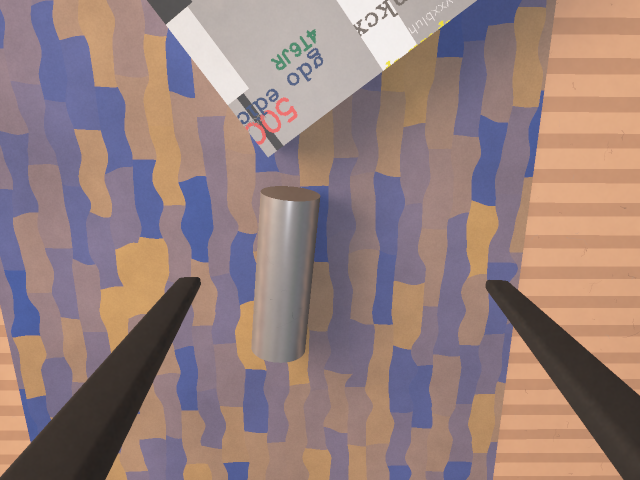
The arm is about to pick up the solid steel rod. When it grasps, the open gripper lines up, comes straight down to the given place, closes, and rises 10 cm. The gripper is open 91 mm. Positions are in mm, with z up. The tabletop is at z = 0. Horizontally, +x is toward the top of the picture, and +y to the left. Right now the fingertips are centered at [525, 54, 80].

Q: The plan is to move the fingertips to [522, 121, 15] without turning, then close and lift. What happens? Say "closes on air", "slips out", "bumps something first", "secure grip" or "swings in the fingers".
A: bumps something first
